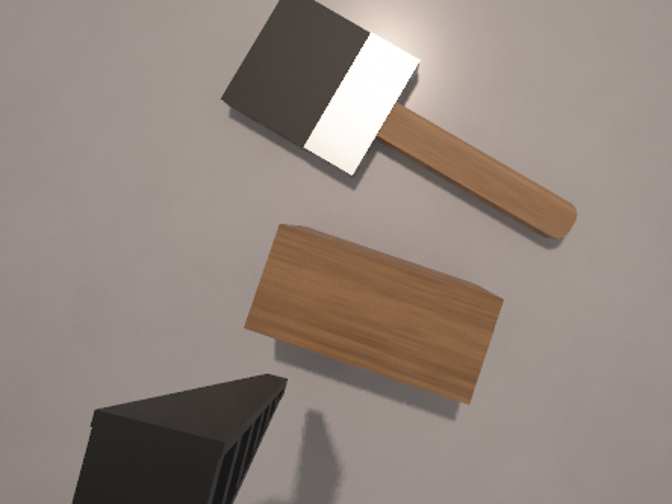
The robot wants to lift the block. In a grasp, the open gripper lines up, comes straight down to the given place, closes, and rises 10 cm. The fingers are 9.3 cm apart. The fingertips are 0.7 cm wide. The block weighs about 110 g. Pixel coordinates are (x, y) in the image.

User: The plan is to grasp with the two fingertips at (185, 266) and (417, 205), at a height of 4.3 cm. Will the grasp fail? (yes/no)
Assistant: yes
